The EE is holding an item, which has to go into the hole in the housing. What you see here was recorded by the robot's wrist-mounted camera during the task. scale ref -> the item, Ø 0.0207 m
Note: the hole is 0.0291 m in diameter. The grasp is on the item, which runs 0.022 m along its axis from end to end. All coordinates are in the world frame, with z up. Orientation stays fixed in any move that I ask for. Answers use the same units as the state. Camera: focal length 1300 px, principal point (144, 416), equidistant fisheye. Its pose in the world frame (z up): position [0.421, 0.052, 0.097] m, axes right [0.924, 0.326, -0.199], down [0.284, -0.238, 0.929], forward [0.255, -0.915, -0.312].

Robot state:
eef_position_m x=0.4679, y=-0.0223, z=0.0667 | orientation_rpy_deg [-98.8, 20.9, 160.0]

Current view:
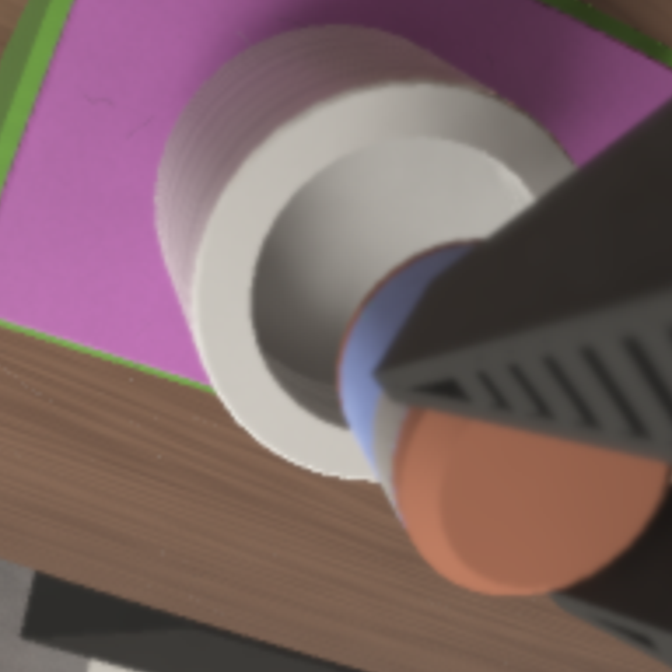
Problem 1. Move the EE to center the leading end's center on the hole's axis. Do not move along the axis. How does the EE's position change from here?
x=0.0007, y=-0.0002, z=0.0003
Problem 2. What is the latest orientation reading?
[-98.8, 20.9, 160.0]
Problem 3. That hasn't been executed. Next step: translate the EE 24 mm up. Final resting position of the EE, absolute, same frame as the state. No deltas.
x=0.4679, y=-0.0223, z=0.0907
